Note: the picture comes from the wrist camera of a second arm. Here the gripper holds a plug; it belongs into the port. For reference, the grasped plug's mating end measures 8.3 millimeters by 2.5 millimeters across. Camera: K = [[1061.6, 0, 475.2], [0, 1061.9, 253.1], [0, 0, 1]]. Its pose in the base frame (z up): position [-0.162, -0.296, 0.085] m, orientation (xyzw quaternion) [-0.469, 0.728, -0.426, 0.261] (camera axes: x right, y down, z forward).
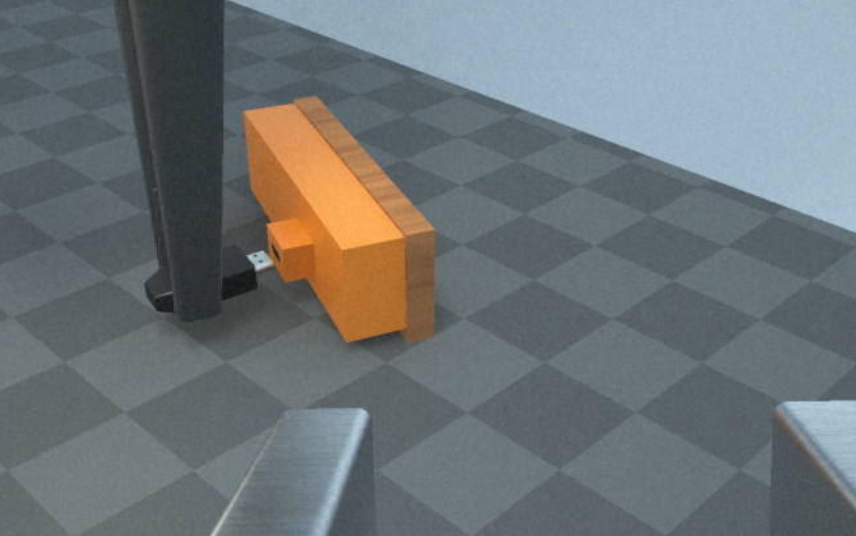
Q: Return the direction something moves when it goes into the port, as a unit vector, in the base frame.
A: [0.00, -1.00, 0.00]
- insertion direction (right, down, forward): [0.91, -0.20, 0.38]
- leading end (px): x=268, y=258
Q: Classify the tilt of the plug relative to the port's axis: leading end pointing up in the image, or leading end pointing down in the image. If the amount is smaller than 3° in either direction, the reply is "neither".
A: up
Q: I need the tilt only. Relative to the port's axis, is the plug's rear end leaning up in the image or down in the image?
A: down
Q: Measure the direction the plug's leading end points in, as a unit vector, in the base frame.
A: [0.16, -0.99, 0.03]
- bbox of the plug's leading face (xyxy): [262, 250, 274, 267]
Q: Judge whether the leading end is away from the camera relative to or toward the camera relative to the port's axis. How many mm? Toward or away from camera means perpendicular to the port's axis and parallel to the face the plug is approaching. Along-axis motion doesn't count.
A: 1.5 mm away
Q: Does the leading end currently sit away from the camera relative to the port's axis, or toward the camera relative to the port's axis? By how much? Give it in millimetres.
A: 1.5 mm away
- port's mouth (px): x=275, y=252
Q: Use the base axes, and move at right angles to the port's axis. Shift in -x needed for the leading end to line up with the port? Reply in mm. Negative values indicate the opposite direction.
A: 0.6
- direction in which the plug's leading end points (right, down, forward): [0.83, -0.30, 0.48]
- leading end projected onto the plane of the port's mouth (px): x=275, y=257
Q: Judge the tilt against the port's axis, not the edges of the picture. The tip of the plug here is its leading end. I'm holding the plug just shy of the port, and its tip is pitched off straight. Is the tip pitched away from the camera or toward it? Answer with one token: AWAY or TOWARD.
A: AWAY
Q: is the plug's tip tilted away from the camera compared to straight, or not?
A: yes
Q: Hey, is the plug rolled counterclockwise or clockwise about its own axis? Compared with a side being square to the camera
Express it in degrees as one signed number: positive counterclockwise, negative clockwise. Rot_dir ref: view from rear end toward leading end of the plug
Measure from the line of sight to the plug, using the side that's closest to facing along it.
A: -34.8
